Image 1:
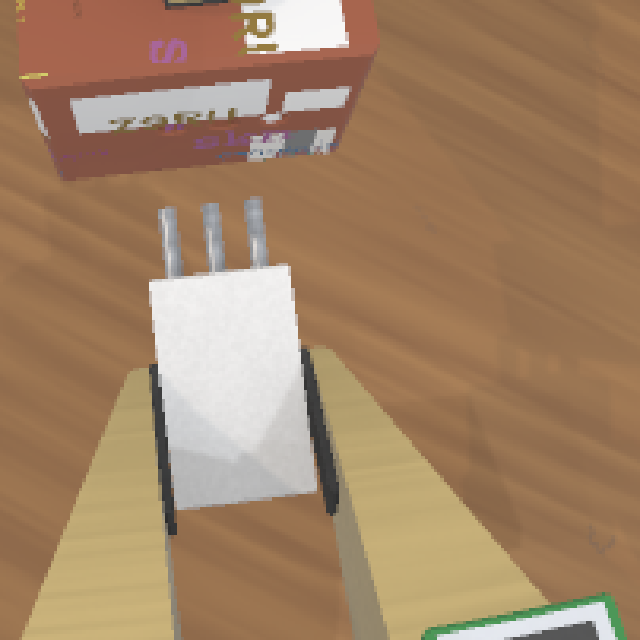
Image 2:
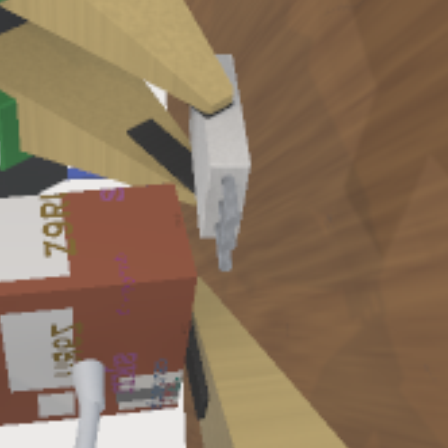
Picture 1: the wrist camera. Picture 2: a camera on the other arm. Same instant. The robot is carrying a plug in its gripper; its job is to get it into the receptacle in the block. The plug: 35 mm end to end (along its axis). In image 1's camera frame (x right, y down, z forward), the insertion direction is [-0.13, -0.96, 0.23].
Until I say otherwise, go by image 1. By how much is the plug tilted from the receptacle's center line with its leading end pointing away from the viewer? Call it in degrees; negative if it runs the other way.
-7.4
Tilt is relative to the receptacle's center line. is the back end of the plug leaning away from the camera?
yes
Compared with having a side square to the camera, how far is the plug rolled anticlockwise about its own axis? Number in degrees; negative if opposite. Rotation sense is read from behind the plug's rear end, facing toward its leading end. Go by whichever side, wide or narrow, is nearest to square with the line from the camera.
-2.8
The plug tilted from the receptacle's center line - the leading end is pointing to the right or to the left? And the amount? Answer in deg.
0.3 deg right
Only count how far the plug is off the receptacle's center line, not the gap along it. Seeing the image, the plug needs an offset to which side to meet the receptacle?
The right
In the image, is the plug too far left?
Yes
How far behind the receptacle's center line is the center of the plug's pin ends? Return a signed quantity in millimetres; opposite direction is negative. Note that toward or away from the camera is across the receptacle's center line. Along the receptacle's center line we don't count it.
23
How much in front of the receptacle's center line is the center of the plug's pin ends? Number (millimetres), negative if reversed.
-23
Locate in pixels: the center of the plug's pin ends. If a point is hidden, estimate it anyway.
(209, 204)
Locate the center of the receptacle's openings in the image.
(223, 124)
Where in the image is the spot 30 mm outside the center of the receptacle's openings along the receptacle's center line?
(263, 433)
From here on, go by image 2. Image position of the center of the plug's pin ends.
(229, 245)
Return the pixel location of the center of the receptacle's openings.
(74, 273)
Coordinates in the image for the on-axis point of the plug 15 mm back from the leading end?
(220, 171)
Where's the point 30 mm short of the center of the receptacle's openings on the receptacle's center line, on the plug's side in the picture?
(55, 130)
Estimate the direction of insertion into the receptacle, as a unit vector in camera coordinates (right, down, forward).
[0.11, 0.73, -0.68]
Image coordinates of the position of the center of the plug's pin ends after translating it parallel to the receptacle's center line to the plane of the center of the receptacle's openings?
(231, 253)
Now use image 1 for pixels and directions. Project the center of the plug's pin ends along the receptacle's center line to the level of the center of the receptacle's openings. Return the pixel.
(208, 192)
